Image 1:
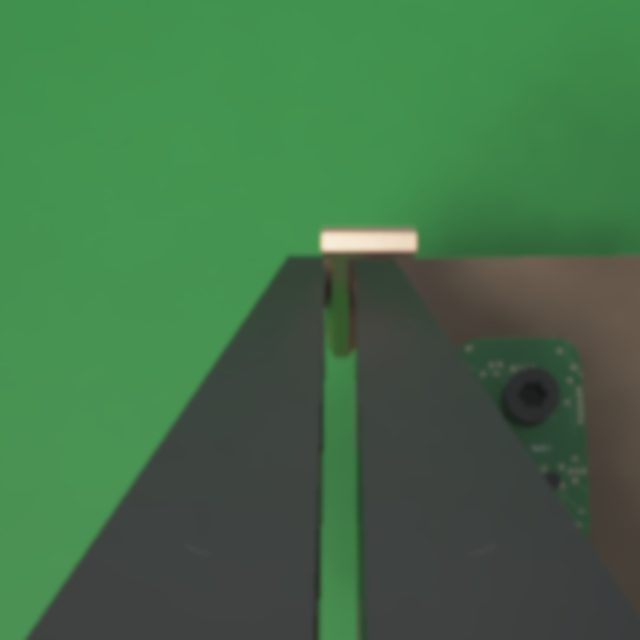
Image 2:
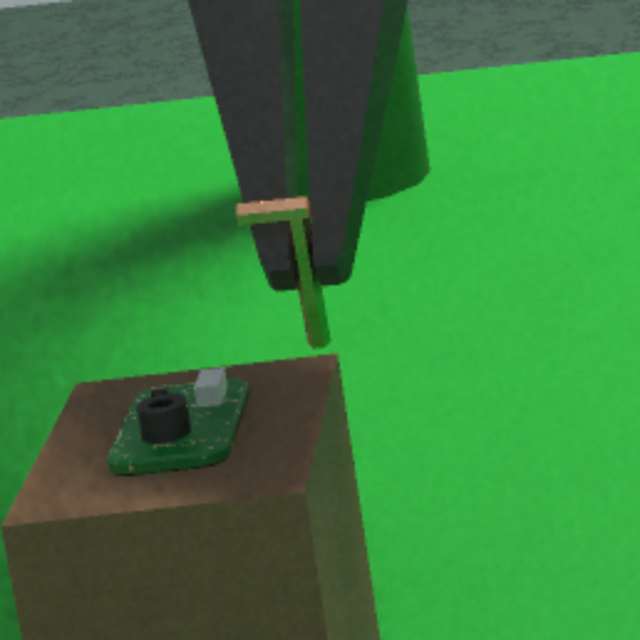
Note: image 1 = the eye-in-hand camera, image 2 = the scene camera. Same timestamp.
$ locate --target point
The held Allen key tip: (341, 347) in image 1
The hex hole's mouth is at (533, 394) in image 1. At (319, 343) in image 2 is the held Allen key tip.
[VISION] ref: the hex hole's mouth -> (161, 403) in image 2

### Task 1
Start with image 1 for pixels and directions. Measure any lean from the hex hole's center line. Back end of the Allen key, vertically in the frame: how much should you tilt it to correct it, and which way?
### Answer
15°, down

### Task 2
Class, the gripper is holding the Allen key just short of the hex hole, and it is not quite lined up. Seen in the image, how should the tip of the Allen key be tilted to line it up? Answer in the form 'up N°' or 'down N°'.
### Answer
up 15°

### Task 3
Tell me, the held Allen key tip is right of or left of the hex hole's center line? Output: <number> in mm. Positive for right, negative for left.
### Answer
-34

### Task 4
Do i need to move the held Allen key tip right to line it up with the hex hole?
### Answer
yes

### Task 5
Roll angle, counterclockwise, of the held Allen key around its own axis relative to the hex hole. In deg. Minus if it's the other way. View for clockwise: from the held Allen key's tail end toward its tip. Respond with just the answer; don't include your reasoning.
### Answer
0

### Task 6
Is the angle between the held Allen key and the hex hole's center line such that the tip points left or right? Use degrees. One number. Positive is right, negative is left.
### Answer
1

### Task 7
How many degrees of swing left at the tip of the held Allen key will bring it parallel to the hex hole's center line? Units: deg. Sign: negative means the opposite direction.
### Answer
1

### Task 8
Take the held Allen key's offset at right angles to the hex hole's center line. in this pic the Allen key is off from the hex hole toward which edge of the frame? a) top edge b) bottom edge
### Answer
a

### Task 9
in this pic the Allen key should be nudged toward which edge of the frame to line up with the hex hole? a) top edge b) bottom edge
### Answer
b
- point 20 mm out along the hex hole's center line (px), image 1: (554, 369)
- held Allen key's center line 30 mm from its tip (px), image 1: (339, 247)
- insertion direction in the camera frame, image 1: [0.00, 0.41, 0.91]
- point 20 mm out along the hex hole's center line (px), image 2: (145, 308)
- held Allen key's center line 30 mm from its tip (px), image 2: (296, 213)
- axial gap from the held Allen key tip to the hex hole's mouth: 11 mm
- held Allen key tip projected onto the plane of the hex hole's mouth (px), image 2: (327, 395)
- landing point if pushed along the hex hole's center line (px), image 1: (341, 362)
